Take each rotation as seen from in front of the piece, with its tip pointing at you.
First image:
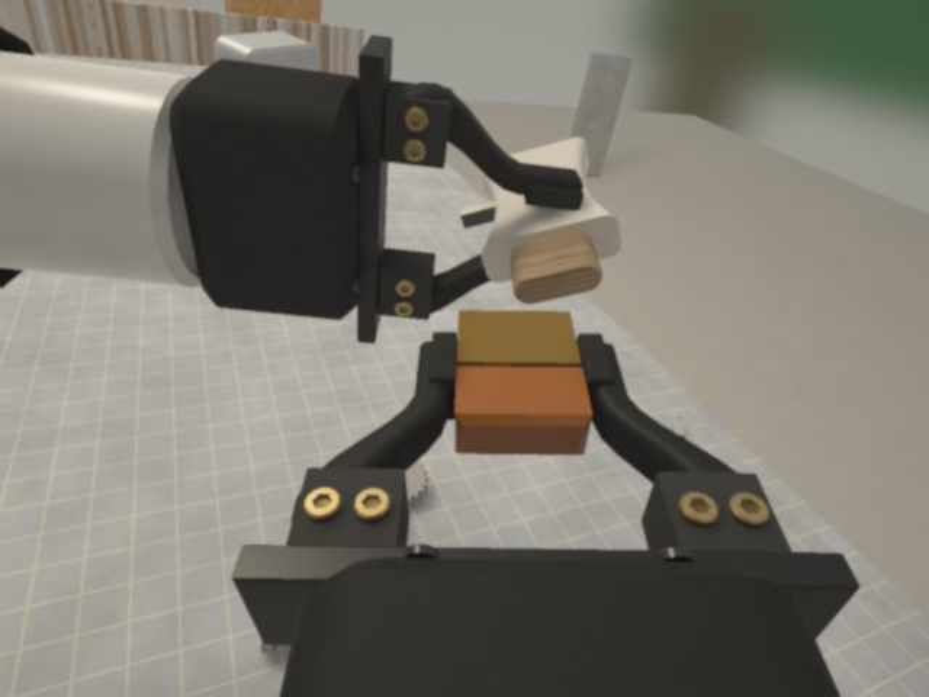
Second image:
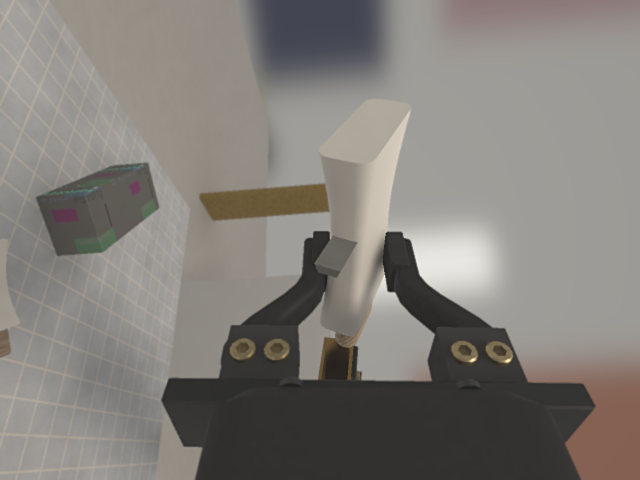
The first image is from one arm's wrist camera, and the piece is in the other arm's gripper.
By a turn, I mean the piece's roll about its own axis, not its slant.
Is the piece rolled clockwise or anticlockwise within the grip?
Anticlockwise

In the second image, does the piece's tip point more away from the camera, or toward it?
Away

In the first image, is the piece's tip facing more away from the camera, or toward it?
Toward

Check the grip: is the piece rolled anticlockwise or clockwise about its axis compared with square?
Anticlockwise
